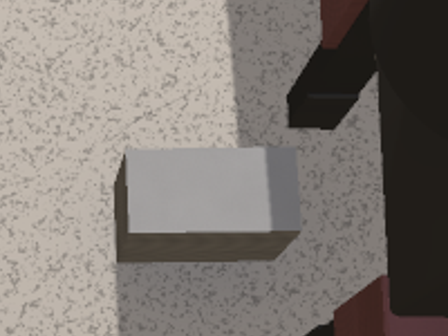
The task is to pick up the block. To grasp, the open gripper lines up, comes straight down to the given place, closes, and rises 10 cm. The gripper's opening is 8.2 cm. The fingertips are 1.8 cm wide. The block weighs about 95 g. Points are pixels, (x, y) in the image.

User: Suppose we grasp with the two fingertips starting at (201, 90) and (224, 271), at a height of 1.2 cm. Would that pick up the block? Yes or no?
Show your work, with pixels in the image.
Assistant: Way in: clear.
The fingers overlap it by 3.2 cm from their tips.
Width at the pads: 3.5 cm
Once gripped, the pads press on it head-on.
Weight: about 95 g
Center of mass: (202, 207), 0.8 cm horizontally from the middle of where it's gripped
The pads can hold that.
Answer: Yes
